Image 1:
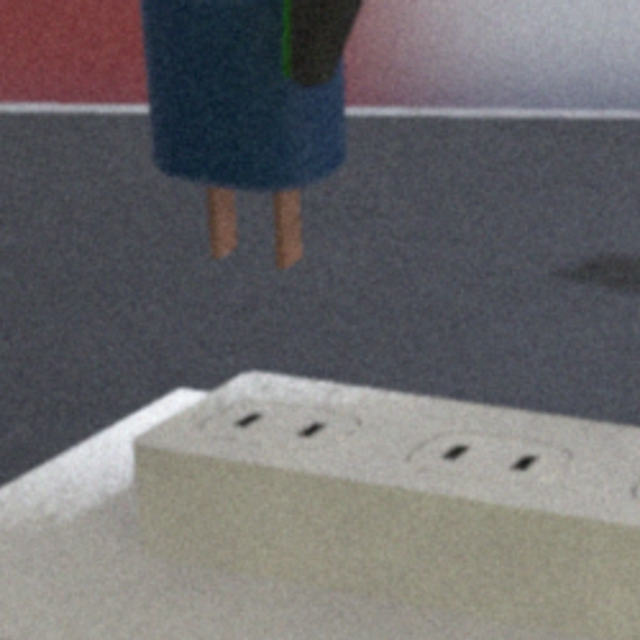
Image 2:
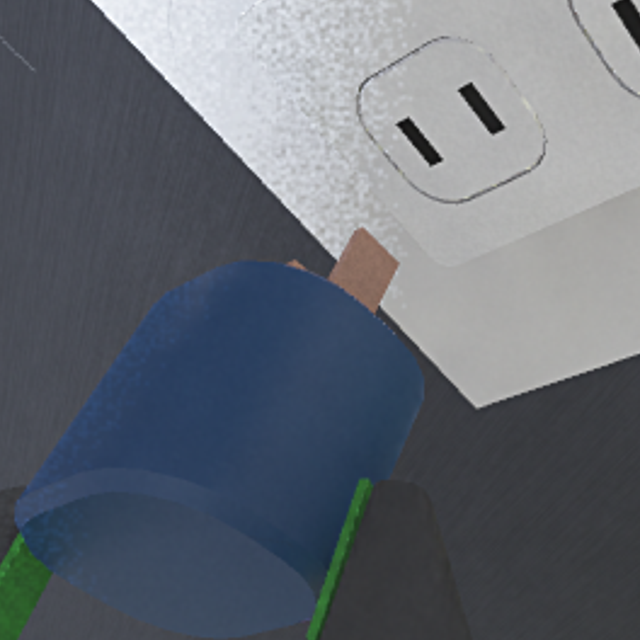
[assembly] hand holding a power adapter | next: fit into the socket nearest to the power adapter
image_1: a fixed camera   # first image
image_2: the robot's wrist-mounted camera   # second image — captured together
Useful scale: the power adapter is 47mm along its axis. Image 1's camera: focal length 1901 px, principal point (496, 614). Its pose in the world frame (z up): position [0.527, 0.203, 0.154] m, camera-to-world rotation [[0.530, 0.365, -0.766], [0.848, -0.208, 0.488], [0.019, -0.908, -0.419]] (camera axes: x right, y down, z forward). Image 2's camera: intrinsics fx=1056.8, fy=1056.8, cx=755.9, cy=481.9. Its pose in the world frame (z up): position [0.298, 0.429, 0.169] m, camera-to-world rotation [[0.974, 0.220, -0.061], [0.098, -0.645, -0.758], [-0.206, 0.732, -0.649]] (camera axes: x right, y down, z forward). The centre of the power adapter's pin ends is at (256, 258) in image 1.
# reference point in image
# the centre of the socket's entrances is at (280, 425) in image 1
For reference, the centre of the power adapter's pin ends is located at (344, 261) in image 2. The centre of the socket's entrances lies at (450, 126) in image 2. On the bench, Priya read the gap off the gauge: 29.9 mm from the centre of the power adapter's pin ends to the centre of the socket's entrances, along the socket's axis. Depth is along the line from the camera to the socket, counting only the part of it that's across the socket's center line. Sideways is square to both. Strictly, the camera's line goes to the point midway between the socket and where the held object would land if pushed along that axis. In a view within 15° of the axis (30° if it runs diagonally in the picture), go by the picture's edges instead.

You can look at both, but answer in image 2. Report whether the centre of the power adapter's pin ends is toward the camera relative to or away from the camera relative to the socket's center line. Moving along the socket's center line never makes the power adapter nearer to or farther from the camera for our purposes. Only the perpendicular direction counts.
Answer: away

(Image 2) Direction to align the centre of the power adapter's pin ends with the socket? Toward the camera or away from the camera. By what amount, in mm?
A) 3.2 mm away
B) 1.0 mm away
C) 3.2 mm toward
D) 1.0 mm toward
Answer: C

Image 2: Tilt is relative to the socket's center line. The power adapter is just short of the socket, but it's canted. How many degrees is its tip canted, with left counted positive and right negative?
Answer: +6°

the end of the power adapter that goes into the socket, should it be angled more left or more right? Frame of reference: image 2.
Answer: right

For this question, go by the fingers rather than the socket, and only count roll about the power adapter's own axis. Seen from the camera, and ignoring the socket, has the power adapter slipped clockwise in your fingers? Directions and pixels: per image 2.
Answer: No

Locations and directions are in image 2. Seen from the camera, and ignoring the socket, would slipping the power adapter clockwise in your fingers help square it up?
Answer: Yes

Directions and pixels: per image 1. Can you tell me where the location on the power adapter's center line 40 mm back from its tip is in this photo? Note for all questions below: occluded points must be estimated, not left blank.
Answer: (243, 21)

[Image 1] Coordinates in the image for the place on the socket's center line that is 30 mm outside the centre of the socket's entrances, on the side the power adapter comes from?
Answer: (275, 259)

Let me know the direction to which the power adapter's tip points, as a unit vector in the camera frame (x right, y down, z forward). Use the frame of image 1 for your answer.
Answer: [-0.01, 0.86, 0.51]

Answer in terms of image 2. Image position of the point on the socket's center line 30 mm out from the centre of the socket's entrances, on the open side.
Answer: (355, 249)

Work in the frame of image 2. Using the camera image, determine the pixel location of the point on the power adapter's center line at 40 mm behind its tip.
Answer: (203, 515)

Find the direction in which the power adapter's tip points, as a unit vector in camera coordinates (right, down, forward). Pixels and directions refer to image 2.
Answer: [0.13, -0.79, 0.60]

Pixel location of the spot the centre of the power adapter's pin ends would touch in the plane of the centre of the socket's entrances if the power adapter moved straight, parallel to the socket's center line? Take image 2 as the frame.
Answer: (438, 138)

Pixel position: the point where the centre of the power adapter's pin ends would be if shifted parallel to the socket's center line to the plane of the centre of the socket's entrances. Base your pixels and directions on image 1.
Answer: (262, 423)
